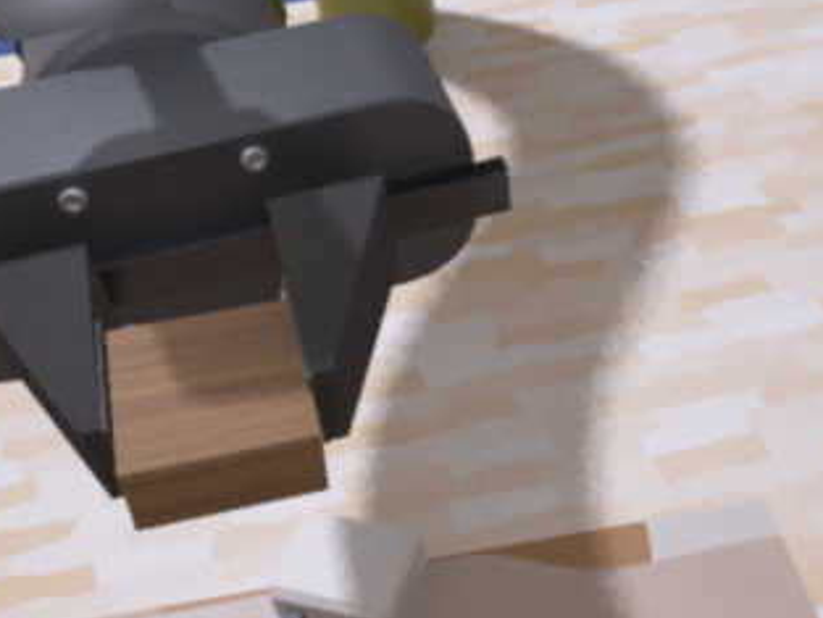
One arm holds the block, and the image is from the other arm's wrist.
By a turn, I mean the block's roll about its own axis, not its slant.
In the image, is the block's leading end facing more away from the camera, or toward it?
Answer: toward
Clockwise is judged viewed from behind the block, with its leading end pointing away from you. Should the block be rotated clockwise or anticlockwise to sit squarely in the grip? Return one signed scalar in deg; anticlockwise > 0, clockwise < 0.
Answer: -5
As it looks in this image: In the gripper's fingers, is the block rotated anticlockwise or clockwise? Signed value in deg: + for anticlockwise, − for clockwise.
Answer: -5
